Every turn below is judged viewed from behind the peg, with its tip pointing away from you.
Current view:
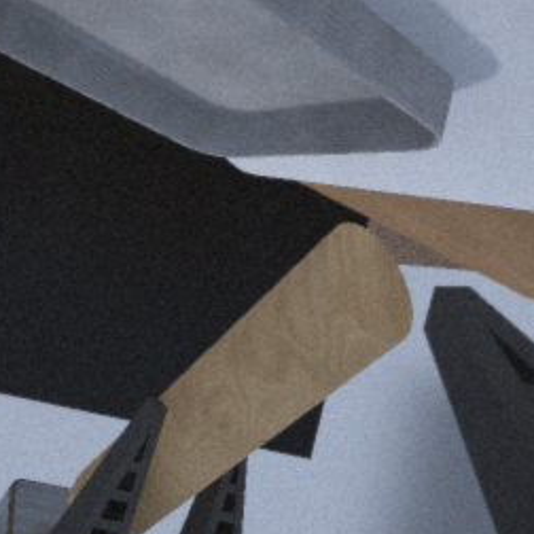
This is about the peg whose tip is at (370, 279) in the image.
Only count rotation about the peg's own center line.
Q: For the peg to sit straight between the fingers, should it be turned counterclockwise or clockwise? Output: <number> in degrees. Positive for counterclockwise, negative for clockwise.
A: -6.2
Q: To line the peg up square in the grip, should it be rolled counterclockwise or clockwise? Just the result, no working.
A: Clockwise
